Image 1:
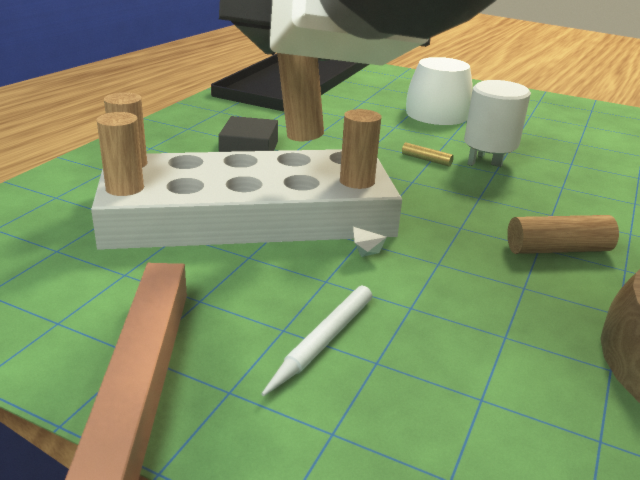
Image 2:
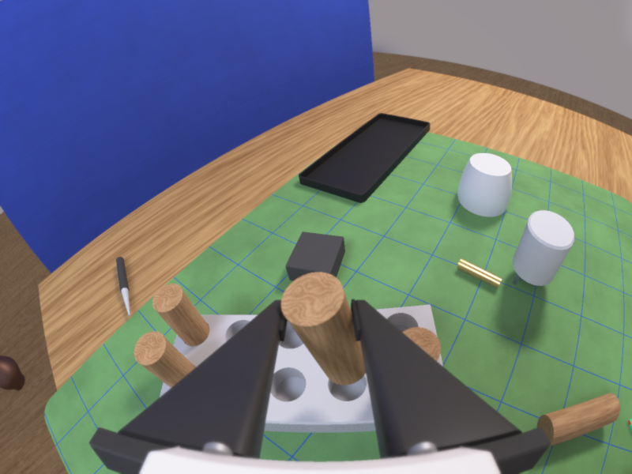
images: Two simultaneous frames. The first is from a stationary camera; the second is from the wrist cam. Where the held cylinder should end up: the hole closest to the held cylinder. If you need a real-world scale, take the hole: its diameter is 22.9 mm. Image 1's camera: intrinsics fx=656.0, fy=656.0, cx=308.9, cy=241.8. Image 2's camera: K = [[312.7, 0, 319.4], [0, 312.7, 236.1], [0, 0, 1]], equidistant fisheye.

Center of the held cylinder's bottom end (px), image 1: [305, 133]
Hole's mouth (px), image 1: [301, 182]
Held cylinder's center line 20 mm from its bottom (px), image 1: [302, 101]
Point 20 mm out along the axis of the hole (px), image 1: [302, 153]
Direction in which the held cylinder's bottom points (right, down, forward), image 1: [0.09, 0.84, 0.53]
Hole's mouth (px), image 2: [347, 383]
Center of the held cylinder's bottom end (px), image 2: [346, 364]
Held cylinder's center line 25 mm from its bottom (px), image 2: [335, 343]
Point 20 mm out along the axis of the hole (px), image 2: [345, 371]
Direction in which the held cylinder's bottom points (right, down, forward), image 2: [0.26, 0.70, 0.67]
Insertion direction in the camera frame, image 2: [0.13, 0.72, 0.68]
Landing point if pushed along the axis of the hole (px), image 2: [349, 385]
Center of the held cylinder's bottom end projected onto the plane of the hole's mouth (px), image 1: [303, 183]
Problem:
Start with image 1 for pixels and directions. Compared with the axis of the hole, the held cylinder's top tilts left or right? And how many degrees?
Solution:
8° left
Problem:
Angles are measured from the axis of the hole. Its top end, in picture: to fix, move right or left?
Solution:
right
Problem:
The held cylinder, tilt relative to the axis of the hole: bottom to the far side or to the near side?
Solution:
Far side
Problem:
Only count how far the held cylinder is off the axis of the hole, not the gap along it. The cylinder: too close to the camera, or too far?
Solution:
Too close
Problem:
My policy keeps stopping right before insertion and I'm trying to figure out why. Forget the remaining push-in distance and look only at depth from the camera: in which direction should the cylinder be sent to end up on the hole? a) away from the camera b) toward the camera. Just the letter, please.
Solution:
a
